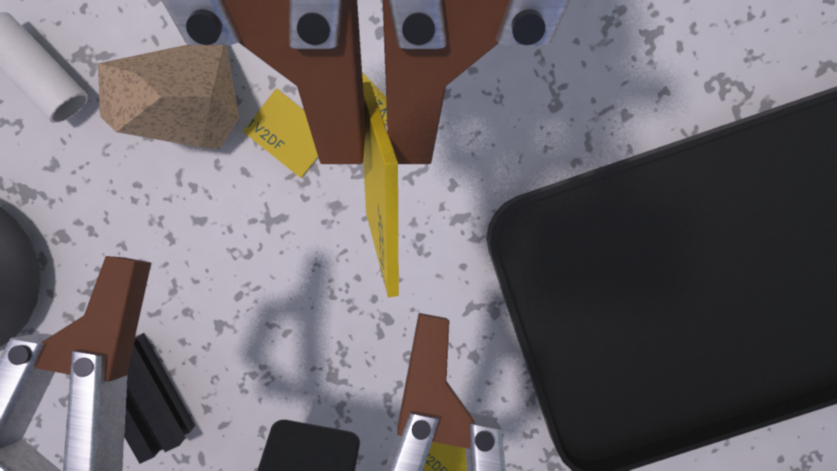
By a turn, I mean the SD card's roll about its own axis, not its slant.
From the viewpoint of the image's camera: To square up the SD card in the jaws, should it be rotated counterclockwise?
No
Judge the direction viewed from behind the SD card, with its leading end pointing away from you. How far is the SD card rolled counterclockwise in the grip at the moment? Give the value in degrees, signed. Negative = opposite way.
13
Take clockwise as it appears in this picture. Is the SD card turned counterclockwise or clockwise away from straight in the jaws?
Counterclockwise
